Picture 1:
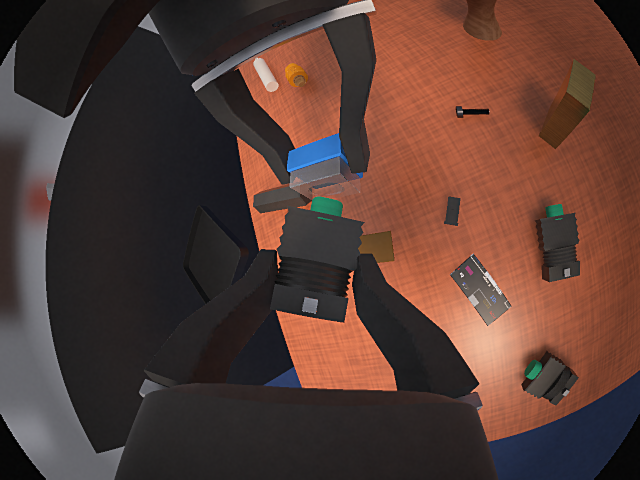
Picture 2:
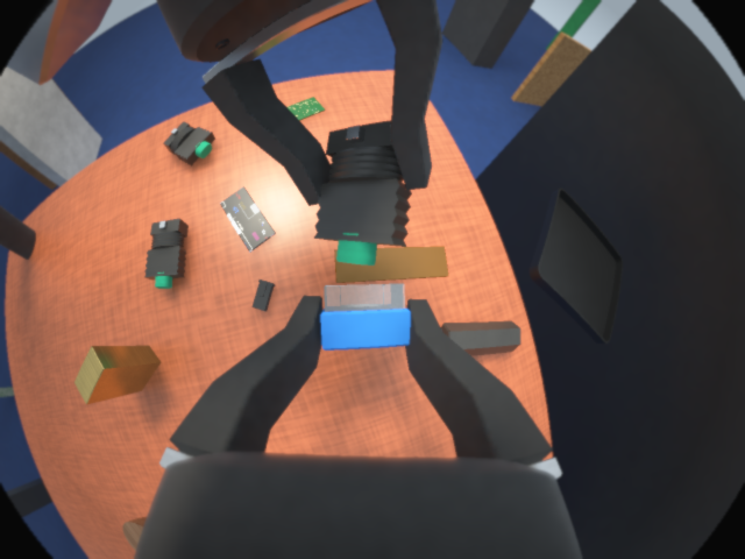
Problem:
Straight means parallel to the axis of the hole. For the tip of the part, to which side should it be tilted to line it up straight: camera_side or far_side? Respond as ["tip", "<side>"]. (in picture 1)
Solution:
["tip", "camera_side"]

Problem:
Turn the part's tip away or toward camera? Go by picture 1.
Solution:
toward

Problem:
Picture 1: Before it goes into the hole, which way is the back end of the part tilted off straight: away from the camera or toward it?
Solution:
The back end is tilted 4° toward the camera.

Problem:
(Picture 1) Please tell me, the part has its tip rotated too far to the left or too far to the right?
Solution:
Too far to the right.

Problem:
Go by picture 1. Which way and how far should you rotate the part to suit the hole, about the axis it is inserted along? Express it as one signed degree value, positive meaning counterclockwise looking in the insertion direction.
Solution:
+38°

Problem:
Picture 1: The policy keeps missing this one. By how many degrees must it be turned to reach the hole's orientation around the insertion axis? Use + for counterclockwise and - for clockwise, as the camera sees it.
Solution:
38°

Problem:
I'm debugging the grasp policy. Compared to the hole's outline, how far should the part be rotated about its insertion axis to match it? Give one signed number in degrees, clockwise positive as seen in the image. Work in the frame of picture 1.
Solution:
-38°

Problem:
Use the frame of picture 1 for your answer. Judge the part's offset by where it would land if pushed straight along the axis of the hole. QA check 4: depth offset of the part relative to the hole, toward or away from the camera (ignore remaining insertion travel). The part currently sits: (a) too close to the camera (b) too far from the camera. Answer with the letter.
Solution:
a

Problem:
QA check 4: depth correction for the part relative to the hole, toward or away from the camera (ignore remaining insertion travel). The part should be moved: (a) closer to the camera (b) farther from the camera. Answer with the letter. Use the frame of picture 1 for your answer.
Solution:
b

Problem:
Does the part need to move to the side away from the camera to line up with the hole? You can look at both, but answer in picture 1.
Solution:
Yes
